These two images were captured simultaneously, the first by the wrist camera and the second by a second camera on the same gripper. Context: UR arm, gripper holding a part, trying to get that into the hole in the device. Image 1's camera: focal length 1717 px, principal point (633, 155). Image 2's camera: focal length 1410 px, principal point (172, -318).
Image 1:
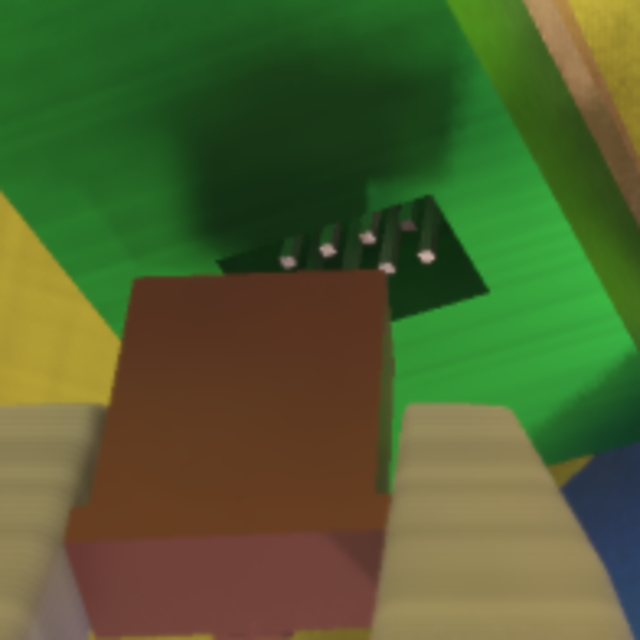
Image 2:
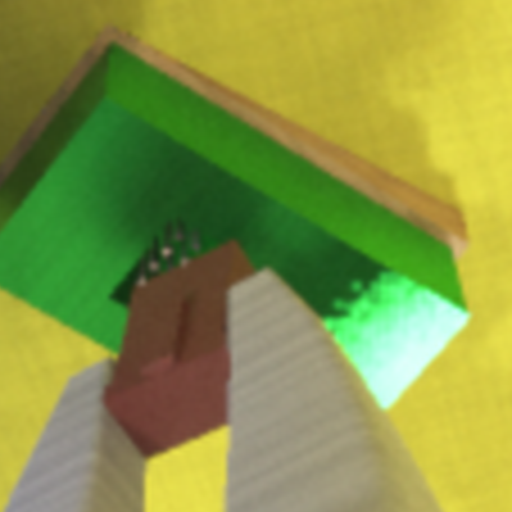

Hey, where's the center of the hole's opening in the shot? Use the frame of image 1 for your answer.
(354, 277)

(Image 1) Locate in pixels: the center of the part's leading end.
(268, 317)

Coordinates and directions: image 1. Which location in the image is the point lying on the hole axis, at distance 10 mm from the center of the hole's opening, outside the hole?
(329, 407)

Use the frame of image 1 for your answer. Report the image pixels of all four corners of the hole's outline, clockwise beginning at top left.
(214, 261), (431, 193), (491, 292), (282, 354)

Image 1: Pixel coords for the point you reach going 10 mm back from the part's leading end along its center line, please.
(251, 467)

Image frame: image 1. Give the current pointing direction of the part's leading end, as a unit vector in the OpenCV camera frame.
[-0.07, -0.68, 0.73]

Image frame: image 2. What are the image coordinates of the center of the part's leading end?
(202, 288)

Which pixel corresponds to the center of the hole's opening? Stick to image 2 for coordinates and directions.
(168, 273)

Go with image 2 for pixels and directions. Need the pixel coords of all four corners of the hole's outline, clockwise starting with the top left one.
(173, 215), (231, 250), (164, 330), (107, 297)

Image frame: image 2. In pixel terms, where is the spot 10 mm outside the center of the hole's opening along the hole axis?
(166, 339)

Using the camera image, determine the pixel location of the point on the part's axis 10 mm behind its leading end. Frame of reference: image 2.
(192, 354)

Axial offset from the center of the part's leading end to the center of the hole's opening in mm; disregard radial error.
4.1 mm

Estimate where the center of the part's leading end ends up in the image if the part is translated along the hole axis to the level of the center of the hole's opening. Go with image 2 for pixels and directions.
(202, 262)

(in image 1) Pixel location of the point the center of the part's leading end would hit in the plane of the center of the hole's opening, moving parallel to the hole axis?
(281, 266)

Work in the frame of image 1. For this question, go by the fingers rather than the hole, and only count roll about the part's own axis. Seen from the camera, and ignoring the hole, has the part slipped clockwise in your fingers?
Yes

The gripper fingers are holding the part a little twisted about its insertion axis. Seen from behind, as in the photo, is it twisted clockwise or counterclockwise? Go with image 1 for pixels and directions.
Clockwise

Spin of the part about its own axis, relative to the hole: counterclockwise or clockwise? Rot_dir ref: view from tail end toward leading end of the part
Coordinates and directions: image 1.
clockwise

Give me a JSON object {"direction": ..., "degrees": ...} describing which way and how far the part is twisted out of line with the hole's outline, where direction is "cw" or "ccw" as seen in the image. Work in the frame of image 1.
{"direction": "cw", "degrees": 23}

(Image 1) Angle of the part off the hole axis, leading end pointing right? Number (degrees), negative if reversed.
-5

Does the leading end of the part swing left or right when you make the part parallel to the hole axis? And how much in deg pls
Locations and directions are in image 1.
5° right

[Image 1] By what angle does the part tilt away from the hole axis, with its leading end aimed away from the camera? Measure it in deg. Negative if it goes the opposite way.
-3

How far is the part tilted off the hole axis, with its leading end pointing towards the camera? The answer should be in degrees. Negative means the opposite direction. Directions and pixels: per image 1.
+3

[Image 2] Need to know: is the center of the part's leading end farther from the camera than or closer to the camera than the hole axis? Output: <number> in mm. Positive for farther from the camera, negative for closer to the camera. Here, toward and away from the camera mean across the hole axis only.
-1.6

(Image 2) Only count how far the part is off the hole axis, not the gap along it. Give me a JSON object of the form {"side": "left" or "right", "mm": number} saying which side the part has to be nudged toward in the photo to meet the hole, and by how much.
{"side": "left", "mm": 3.7}
